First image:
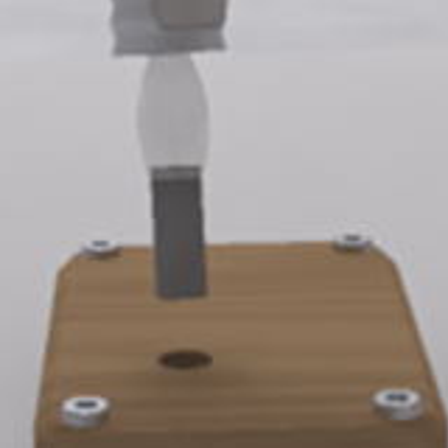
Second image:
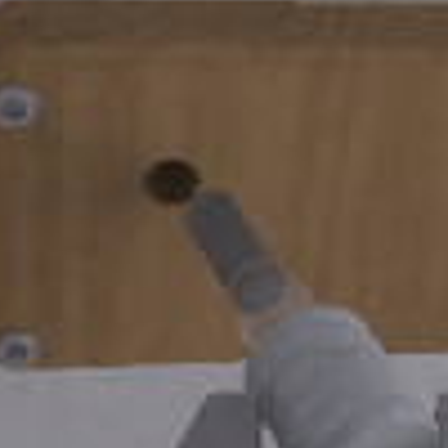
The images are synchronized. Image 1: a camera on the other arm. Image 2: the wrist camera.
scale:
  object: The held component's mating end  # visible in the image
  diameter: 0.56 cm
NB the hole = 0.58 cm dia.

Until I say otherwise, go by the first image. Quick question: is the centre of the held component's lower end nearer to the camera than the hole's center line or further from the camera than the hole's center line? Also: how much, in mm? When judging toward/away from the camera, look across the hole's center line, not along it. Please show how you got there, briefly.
The first image: tip at [182, 297], hole at [185, 359]
The second image: tip at [209, 212], hole at [171, 183]
Let g be the gap along the axis, d the offset away from the first image's camera, and s the offset to the right in the first image
s ≈ -0.2 mm
In the first image it looks 6.6 mm out along the axis: 0.94 g + 0.35 d = 6.6
In the second image it looks 3.3 mm across the axis (right is positive): 0.98 d - 0.19 s = 3.3
Solving: g = 5.8 mm, d = 3.3 mm
So: further, 3.3 mm

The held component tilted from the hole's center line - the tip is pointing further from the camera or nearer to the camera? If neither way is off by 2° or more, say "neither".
nearer

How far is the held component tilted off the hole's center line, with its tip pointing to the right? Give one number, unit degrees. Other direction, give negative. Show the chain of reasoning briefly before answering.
Tip at [182, 297]
20 mm back along its center line: [172, 109]
If it were straight, that would be at [178, 114]
The difference has a component of 5.6 px to the left
At about 9.56 px/mm, that's 5.6 / 9.56 = 0.6 mm
Its rear end leans asin(0.6 / 20) = 2° that way, so its tip points to the right
So: 2
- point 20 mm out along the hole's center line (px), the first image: [181, 177]
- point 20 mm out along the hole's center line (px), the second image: [191, 299]
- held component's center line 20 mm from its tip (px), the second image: [283, 325]
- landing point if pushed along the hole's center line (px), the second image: [202, 181]
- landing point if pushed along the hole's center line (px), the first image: [183, 348]
